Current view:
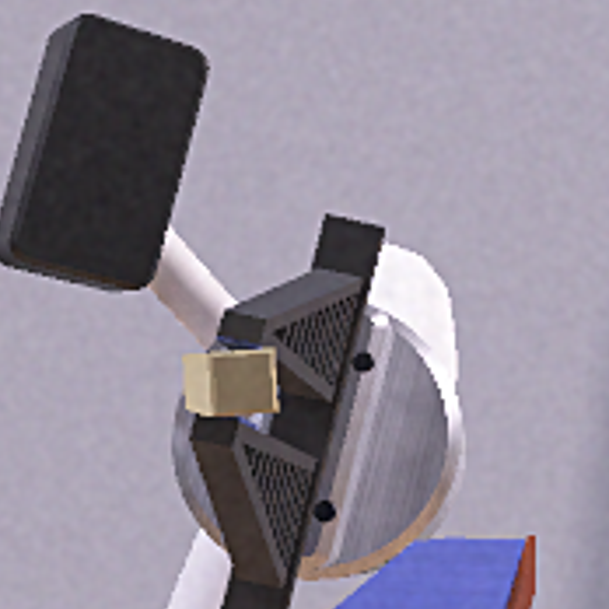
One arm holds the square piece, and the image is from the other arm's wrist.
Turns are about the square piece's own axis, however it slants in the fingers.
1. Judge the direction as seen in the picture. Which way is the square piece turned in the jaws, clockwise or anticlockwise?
Anticlockwise
